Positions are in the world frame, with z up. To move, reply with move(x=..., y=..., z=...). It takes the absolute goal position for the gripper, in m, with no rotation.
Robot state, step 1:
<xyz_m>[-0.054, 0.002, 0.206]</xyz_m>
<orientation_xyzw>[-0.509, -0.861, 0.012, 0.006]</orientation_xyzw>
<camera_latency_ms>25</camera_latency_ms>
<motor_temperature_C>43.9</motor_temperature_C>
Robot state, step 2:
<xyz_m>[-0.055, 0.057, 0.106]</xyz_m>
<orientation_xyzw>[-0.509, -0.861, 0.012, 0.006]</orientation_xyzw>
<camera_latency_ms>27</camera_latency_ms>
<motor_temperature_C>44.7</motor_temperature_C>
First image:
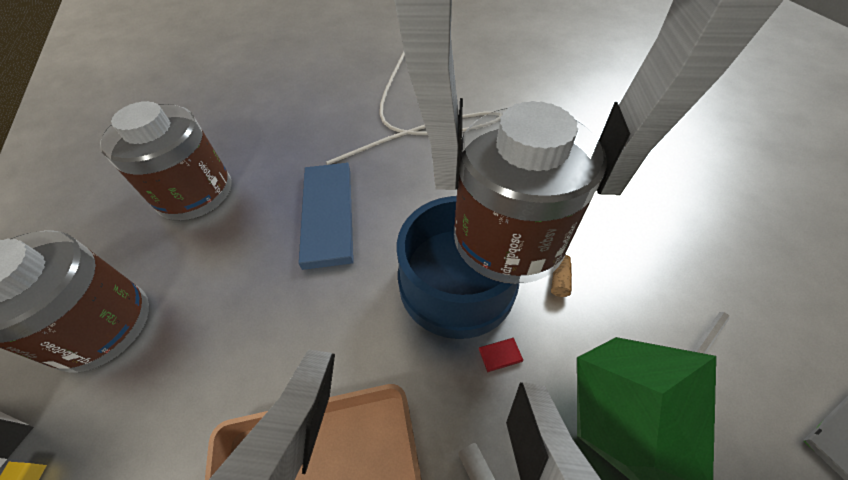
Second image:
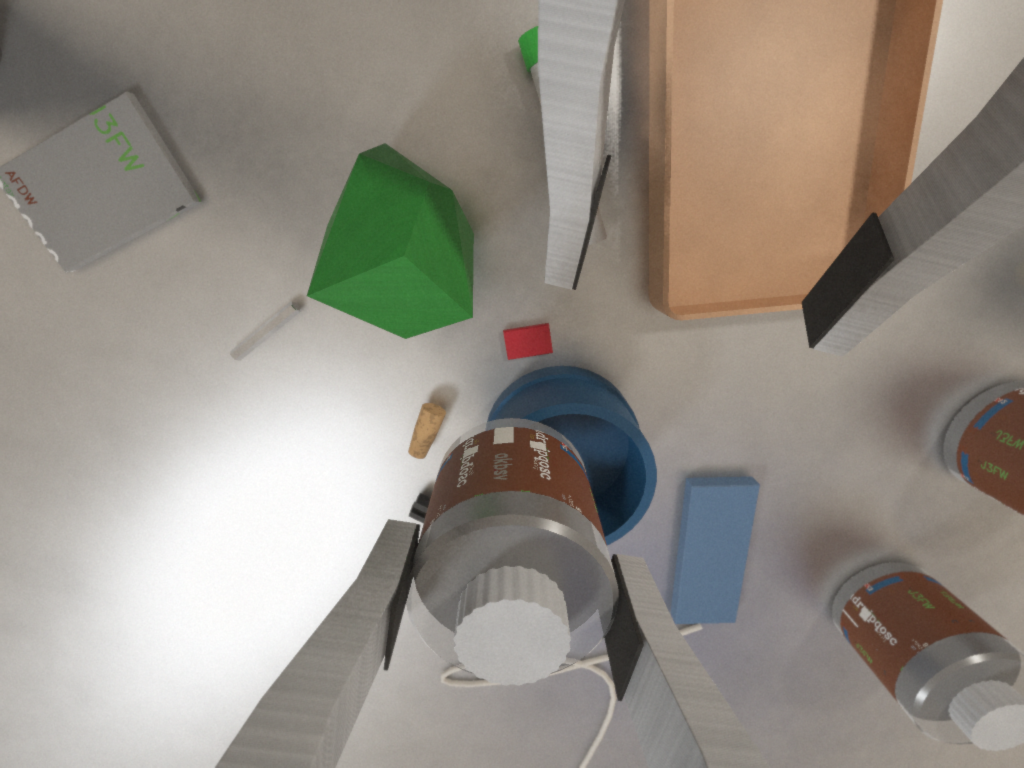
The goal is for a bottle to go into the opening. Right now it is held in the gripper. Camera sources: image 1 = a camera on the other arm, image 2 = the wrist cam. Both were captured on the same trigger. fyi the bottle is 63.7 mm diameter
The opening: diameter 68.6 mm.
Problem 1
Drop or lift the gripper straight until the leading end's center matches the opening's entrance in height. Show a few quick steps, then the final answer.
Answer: Now at [-0.055, 0.057, 0.106]
Move by [0.000, 0.000, -0.010]
x: -0.055 + 0.000 = -0.055
y: 0.057 + 0.000 = 0.057
z: 0.106 - 0.010 = 0.096
So: move(x=-0.055, y=0.057, z=0.096)
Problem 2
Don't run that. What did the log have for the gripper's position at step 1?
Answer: [-0.054, 0.002, 0.206]
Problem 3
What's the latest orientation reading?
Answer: [-0.509, -0.861, 0.012, 0.006]
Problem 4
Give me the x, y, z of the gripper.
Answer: [-0.055, 0.057, 0.106]
